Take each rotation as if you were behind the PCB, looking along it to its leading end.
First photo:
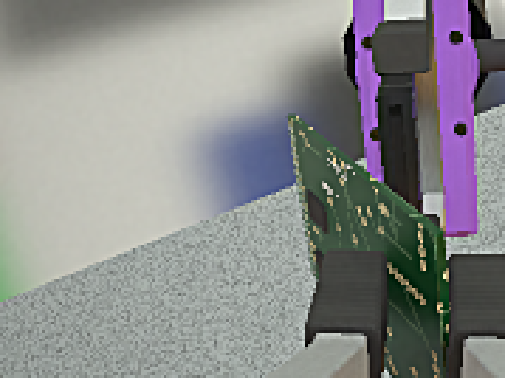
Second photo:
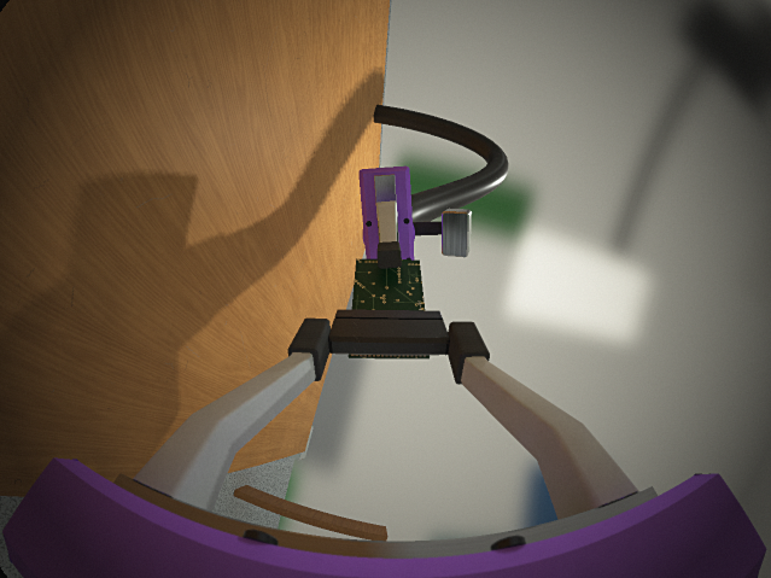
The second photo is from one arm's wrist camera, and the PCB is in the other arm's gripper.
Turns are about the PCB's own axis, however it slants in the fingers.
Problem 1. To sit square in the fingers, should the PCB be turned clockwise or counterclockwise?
clockwise
